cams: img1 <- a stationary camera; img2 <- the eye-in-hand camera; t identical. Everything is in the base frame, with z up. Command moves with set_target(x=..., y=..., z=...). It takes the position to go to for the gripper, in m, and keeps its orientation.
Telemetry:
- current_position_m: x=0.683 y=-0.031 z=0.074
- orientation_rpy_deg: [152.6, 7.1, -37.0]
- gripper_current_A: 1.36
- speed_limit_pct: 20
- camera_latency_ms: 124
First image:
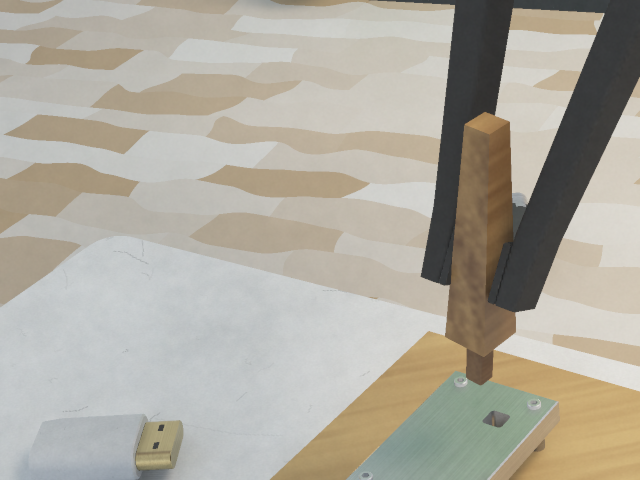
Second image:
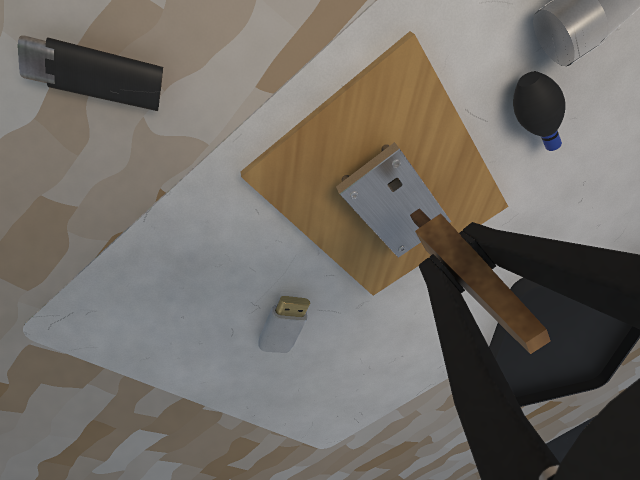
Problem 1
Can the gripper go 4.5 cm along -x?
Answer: set_target(x=0.638, y=-0.031, z=0.074)
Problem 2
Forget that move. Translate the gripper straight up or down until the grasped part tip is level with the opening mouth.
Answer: set_target(x=0.683, y=-0.031, z=0.054)
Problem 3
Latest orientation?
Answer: [152.6, 7.1, -37.0]
